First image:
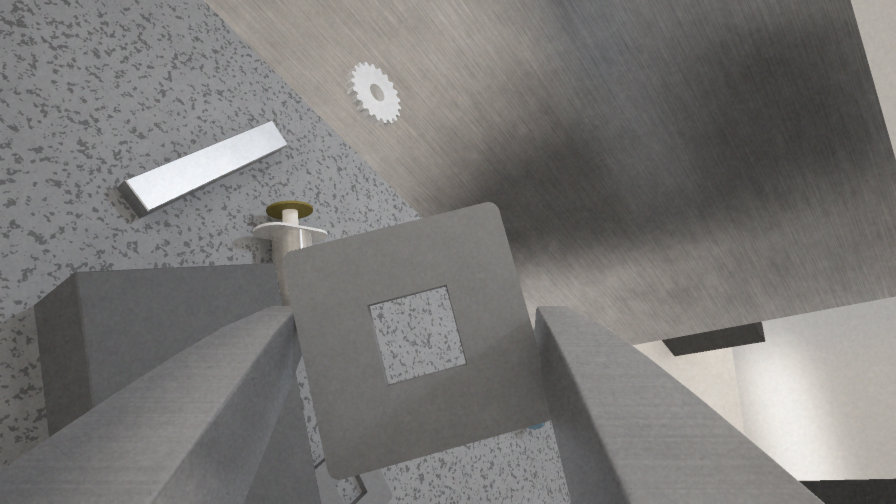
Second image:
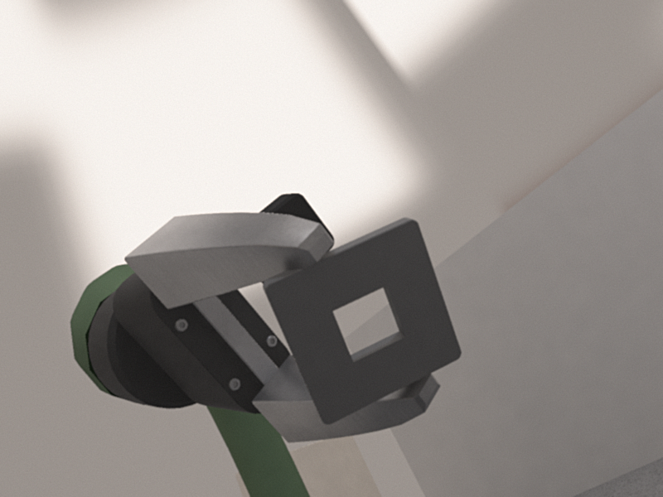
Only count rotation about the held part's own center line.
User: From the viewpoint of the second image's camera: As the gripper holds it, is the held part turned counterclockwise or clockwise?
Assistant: Clockwise
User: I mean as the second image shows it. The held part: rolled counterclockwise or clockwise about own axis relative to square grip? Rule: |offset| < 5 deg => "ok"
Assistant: Clockwise
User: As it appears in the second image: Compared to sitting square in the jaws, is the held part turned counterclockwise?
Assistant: No
